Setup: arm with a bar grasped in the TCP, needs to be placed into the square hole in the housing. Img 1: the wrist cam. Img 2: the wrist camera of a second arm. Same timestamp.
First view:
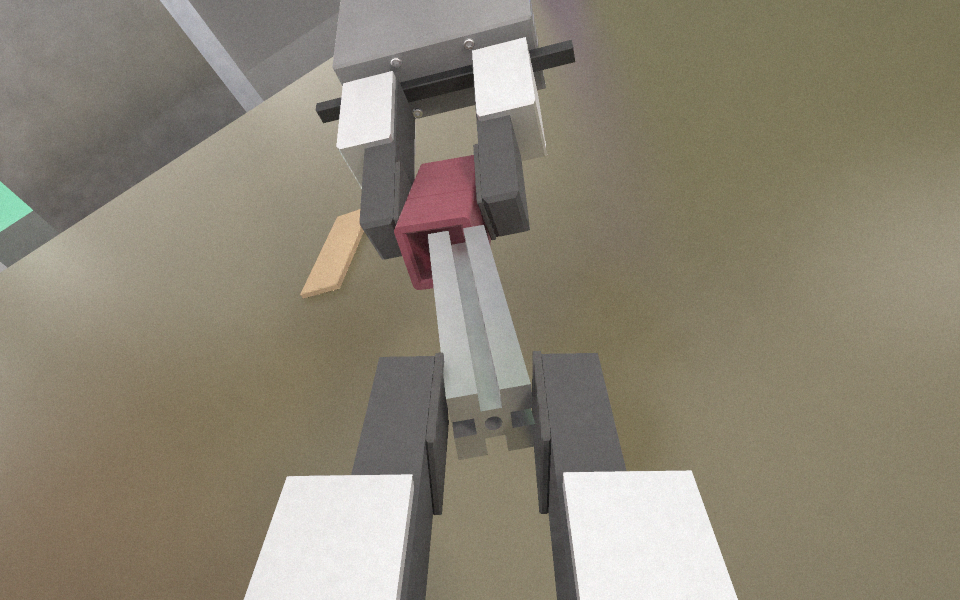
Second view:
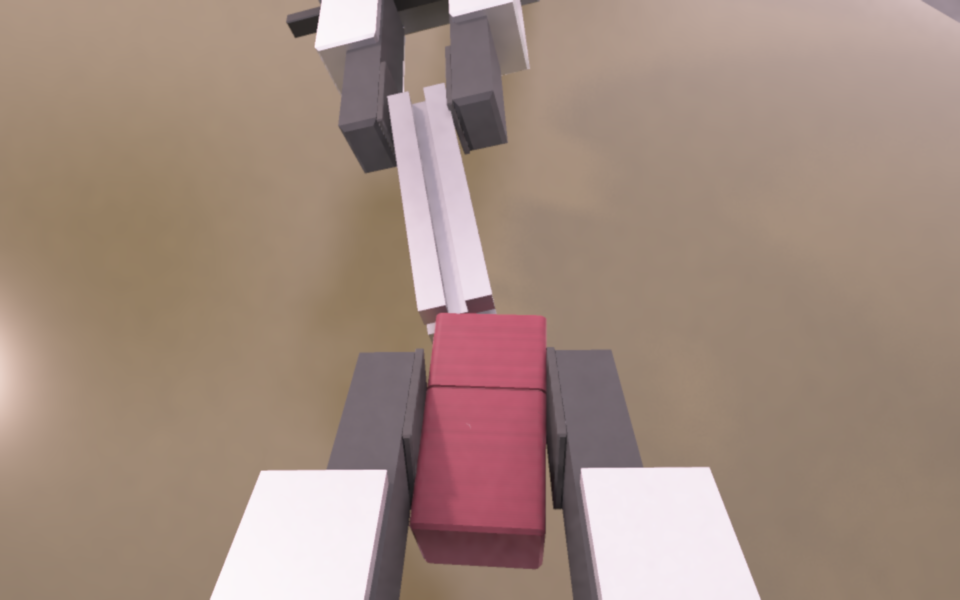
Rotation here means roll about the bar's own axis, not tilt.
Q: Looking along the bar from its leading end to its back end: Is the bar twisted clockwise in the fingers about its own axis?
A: yes

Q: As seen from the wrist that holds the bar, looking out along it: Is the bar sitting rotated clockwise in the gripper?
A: no

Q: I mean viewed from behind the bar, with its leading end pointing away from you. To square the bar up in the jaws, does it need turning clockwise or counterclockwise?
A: clockwise

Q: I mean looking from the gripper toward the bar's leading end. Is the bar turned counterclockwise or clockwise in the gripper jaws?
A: counterclockwise
